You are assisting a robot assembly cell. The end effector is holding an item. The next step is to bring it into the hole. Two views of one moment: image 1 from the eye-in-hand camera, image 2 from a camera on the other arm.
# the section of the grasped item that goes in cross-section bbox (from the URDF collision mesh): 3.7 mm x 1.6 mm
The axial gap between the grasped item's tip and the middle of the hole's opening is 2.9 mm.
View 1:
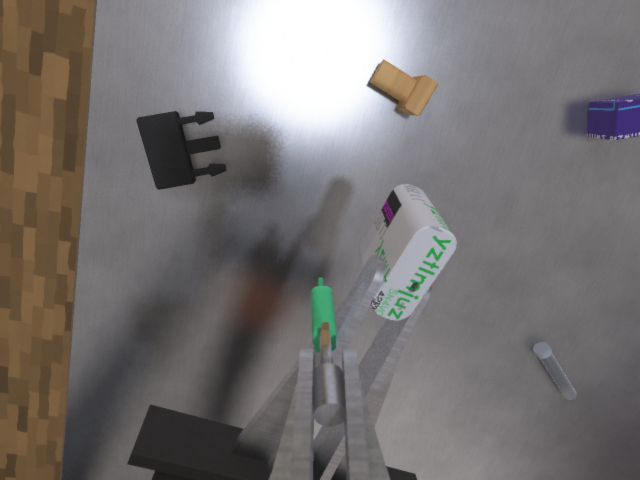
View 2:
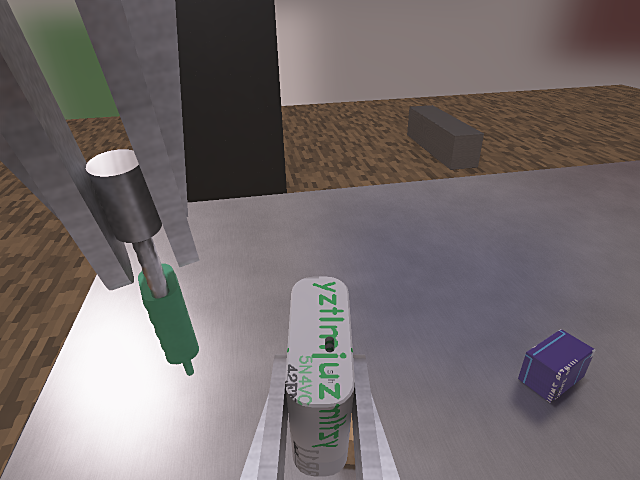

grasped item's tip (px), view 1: (320, 282)
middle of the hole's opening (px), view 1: (413, 287)
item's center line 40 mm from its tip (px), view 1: (328, 386)
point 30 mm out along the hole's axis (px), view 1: (441, 356)
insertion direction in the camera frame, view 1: [-0.04, -0.47, 0.88]
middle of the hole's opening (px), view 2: (329, 344)
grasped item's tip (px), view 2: (189, 368)
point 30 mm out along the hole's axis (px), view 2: (332, 241)
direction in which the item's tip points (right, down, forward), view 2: [0.00, 0.76, 0.65]
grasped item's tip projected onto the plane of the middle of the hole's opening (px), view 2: (192, 376)
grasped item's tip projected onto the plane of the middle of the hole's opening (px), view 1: (320, 276)
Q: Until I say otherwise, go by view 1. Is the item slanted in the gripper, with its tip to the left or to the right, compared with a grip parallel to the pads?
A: left
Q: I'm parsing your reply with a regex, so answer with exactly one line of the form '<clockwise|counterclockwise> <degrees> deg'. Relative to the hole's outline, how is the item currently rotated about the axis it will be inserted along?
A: counterclockwise 25.9 deg
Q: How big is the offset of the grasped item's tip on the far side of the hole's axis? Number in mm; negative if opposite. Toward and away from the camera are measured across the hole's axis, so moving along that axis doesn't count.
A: -11.9
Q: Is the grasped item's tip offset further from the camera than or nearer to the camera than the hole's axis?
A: nearer
